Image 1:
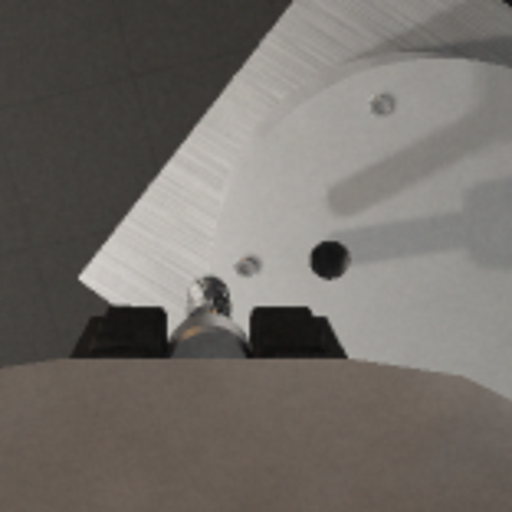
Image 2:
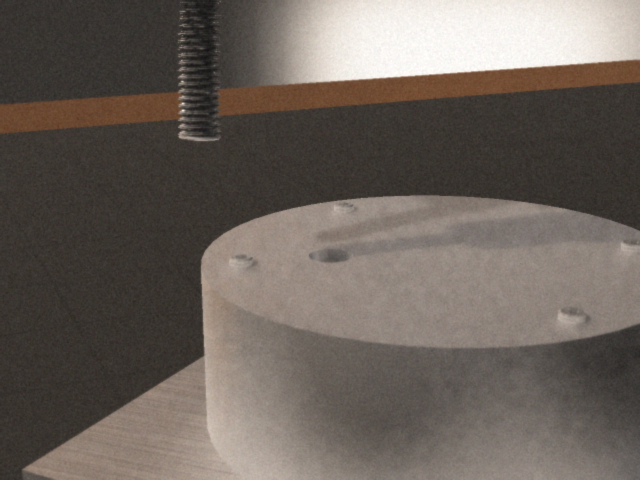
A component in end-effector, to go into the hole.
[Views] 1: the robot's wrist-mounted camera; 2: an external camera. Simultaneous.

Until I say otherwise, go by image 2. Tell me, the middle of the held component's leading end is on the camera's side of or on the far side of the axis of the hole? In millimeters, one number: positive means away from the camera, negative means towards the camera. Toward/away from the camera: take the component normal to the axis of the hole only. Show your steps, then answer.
Image 2: leading end at (199, 138), hole at (330, 255)
Image 1: leading end at (208, 295), hole at (329, 260)
Let g be the gap along the axis, d the offset away from image 2's camera, and s the offset to the right in image 2
s ≈ -24.3 mm
In image 2 it looks 21.6 mm out along the axis: 0.95 g + 0.31 d + 0.02 s = 21.6
In image 1 it looks -0.6 mm out along the axis: 0.28 g - 0.86 d + 0.42 s = -0.6
Solving: g = 24.3 mm, d = -3.3 mm
=> -3.3
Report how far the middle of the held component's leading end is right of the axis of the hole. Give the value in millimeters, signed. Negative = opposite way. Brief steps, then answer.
Leading end at (199, 138), hole at (330, 255)
Gap along the axis ≈ 24.3 mm
Pushed straight in, it lands at (204, 263)
Its miss has a component of 126.5 px left
Scale that way ≈ 5.21 px/mm
Offset = 126.5 / 5.21 = 24.3 mm
=> -24.3
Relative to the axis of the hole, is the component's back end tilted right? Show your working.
Leading end at (199, 138)
20 mm back along its center line: (199, 27)
If it were straight, that would be at (195, 28)
The difference has a component of 3.6 px right
At about 5.6 px/mm, that's 3.6 / 5.6 = 0.6 mm
Its back end leans asin(0.6 / 20) = 2° that way, so its leading end points left
=> yes
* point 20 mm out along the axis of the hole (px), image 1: (339, 287)
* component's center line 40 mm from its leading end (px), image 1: (208, 357)
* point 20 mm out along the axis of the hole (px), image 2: (330, 154)
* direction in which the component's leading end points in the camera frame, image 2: [-0.02, 0.98, 0.21]
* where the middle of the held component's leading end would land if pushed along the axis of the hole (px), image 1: (213, 261)
